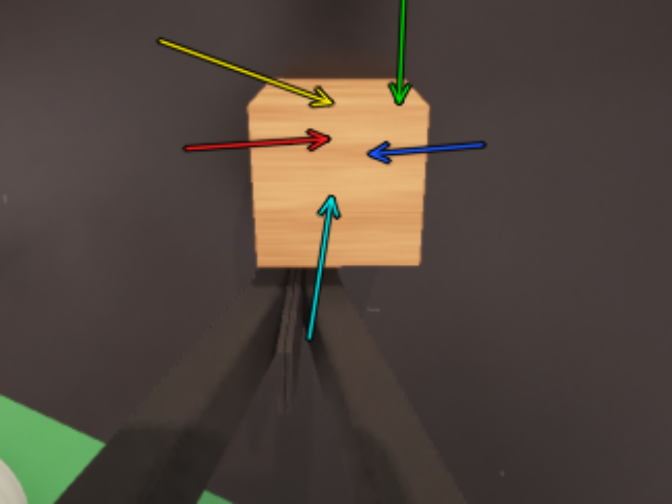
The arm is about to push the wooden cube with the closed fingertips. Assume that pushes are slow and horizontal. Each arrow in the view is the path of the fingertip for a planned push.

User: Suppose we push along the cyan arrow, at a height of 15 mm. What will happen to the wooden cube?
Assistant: It slides along with almost no turn.
